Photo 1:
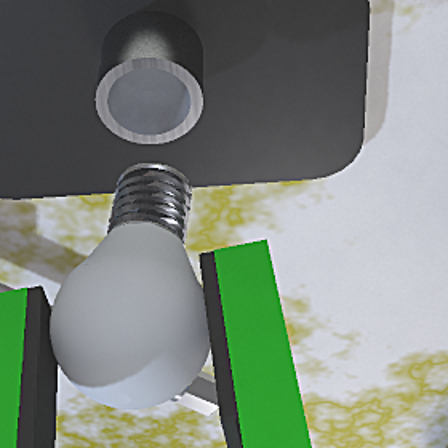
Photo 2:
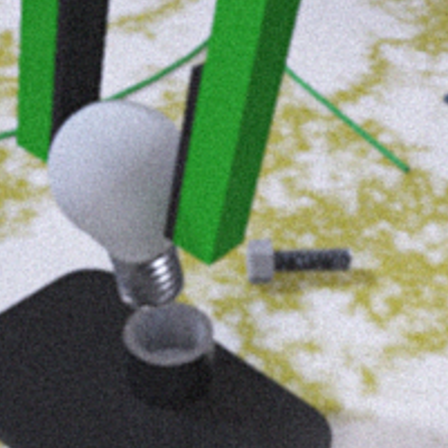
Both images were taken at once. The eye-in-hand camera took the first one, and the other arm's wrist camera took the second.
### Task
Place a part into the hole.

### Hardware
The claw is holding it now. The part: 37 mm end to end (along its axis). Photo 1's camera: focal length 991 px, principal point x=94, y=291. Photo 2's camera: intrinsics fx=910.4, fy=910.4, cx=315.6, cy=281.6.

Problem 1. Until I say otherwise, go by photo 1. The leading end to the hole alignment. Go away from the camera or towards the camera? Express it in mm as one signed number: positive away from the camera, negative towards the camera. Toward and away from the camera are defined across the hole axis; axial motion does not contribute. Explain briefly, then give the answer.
Photo 1: leading end at x=154, y=186, hole at x=149, y=102
Photo 2: leading end at x=153, y=288, hole at x=169, y=331
Let g be the gap along the axis, d the offset away from photo 1's camera, and s the offset to the right in photo 1
s ≈ 1.7 mm
In photo 1 it looks 12.7 mm out along the axis: 0.61 g + 0.79 d - 0.01 s = 12.7
In photo 2 it looks 7.9 mm out along the axis: 0.7 g - 0.4 d - 0.59 s = 7.9
Solving: g = 15.2 mm, d = 4.4 mm
So: -4.4
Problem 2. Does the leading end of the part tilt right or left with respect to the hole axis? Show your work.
Leading end at x=154, y=186
30 mm back along its center line: x=127, y=351
If it were straight, that would be at x=146, y=336
The difference has a component of 18.8 px left
At about 7.3 px/mm, that's 18.8 / 7.3 = 2.6 mm
Its rear end leans asin(2.6 / 30) = 5° that way, so its leading end points right
So: Right
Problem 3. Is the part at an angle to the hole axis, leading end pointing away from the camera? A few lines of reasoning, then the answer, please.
If it were straight, the part would be seen about 42° from end-on
It's seen about 50° from end-on
Its rear end leans 50 - 42 = 8° away from the camera, so its leading end points towards the camera
So: No
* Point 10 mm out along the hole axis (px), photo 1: x=146, y=142
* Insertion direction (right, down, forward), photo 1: [0.08, -0.75, 0.66]
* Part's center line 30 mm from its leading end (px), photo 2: x=116, y=152
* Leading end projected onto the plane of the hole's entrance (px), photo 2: x=155, y=346
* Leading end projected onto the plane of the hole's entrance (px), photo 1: x=158, y=124
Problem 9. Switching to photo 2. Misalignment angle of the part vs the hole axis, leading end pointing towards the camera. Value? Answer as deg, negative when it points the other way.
0
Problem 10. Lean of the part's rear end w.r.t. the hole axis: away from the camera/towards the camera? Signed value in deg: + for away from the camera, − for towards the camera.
0
